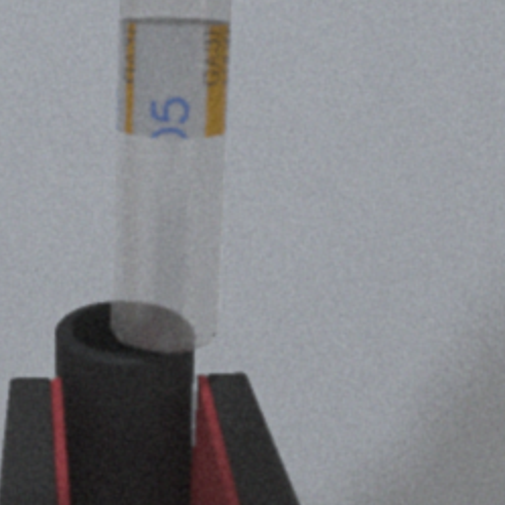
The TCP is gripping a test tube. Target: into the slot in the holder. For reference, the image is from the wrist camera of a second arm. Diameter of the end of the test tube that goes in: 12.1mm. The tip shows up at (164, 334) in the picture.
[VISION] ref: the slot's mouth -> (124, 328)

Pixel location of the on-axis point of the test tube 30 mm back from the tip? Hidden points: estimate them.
(173, 71)
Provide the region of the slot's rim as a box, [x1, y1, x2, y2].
[69, 305, 180, 353]
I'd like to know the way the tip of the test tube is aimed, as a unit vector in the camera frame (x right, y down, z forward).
[-0.01, 0.99, 0.17]
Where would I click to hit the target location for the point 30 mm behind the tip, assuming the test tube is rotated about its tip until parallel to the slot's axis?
(168, 77)
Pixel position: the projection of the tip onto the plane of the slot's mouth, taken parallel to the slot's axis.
(164, 341)
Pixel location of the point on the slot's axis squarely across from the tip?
(124, 322)
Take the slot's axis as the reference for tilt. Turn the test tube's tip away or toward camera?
away
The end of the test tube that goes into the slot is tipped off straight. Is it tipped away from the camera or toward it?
toward
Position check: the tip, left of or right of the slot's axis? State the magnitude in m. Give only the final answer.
Right, 0.005 m
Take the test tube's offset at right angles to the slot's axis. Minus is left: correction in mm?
-5 mm
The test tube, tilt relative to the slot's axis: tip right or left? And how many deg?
Left, 1.0°
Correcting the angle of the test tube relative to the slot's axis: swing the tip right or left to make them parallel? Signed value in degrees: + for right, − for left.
1.0
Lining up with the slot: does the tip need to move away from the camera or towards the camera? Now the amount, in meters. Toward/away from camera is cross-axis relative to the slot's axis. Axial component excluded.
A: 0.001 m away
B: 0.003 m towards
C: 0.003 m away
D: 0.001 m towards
C
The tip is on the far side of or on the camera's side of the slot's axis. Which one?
Camera's side
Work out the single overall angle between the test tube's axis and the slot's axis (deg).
7.0°
